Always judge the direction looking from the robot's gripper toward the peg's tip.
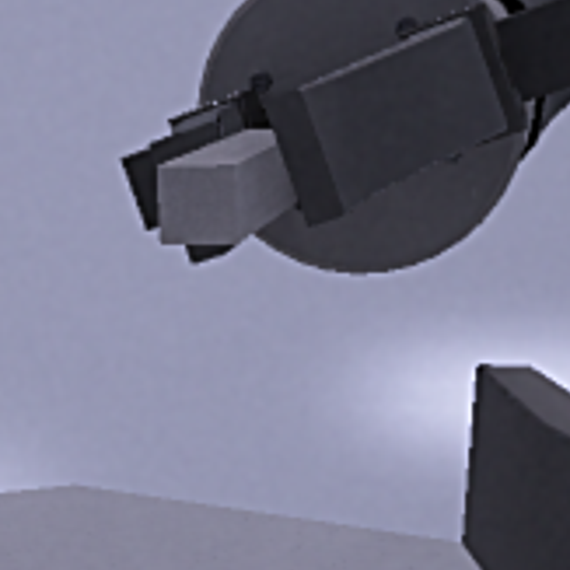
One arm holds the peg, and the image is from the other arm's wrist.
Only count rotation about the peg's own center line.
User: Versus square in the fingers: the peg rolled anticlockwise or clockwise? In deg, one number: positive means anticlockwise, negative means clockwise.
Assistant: +18.0
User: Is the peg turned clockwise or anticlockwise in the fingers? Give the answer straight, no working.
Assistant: anticlockwise
